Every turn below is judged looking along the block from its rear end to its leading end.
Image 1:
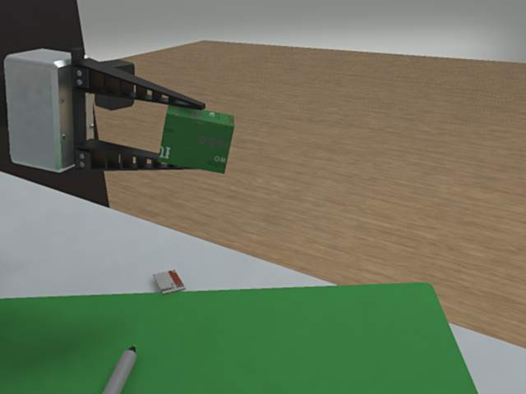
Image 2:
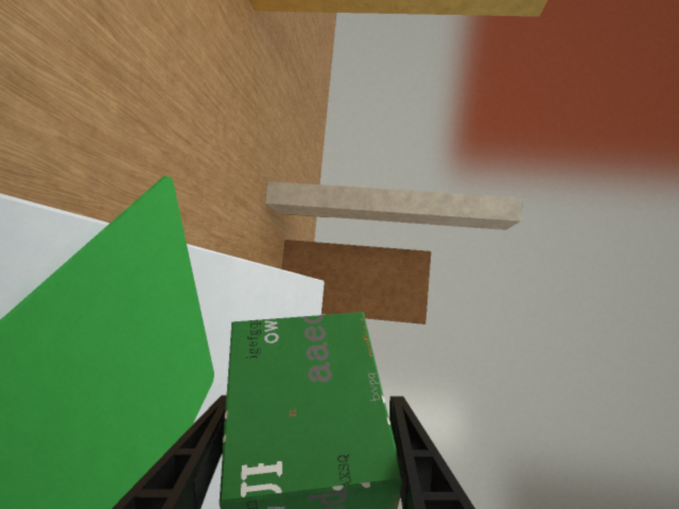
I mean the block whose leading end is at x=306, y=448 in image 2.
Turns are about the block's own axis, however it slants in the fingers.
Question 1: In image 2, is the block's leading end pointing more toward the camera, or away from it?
Away

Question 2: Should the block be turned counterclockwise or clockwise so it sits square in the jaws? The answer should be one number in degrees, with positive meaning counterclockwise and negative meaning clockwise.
-8
